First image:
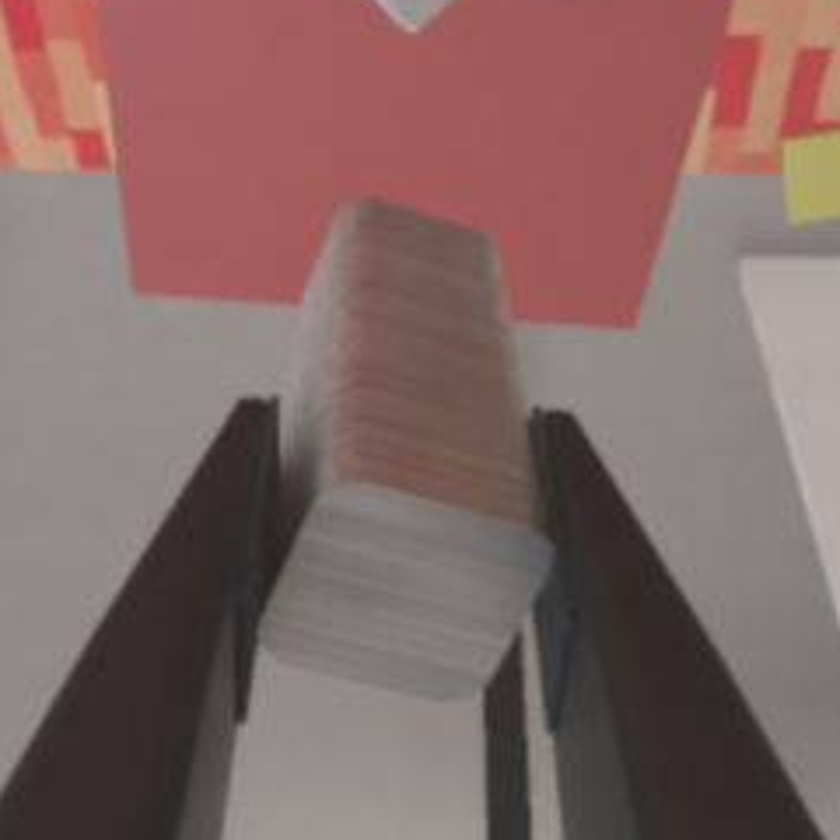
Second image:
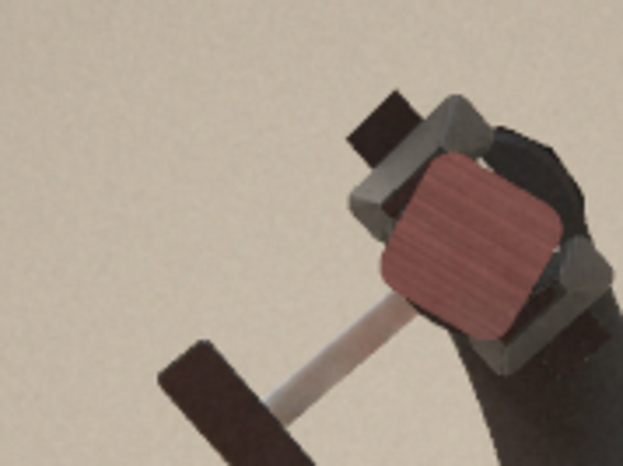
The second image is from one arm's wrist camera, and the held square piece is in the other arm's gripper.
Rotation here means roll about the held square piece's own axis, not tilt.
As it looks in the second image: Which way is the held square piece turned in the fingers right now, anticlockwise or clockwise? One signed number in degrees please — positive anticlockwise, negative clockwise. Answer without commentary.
18
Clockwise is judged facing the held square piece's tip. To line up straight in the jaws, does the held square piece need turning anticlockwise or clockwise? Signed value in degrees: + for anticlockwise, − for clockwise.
-18
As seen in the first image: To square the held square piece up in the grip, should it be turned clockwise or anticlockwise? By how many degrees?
anticlockwise, 18°
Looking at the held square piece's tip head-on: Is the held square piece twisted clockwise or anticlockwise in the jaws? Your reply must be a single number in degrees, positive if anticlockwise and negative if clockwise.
18
